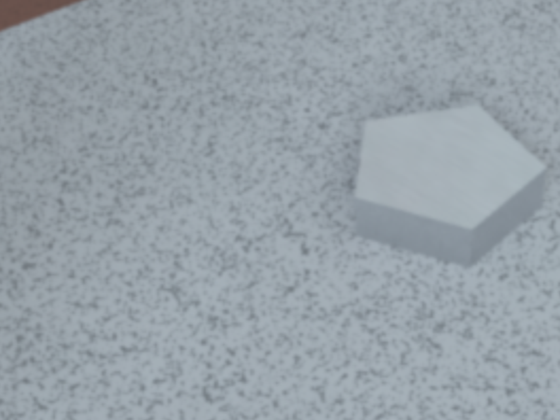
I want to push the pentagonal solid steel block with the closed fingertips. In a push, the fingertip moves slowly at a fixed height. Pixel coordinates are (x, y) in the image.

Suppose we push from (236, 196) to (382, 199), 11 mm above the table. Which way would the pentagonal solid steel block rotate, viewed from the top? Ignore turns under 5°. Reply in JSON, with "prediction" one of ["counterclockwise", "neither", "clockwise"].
{"prediction": "counterclockwise"}
